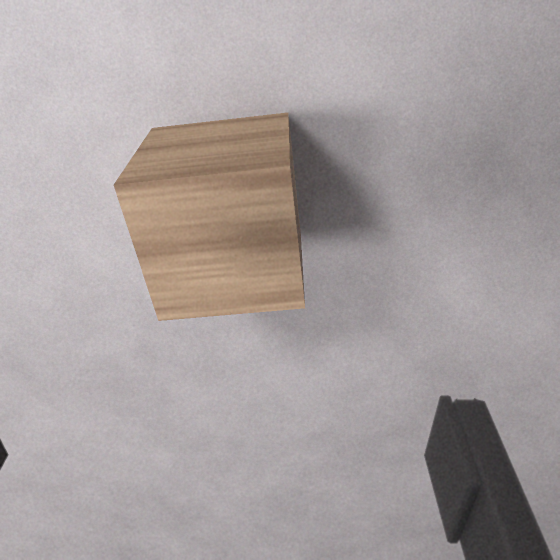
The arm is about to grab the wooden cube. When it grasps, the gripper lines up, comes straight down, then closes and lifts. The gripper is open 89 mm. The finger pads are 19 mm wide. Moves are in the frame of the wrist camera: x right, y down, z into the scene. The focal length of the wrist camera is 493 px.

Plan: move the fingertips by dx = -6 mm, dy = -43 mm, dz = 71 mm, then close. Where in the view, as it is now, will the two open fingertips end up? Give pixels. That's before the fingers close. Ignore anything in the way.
(95, 241) and (350, 241)

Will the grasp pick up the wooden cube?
Yes.

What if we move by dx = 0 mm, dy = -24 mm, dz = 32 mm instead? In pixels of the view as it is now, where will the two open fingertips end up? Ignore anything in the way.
(63, 302) and (394, 302)
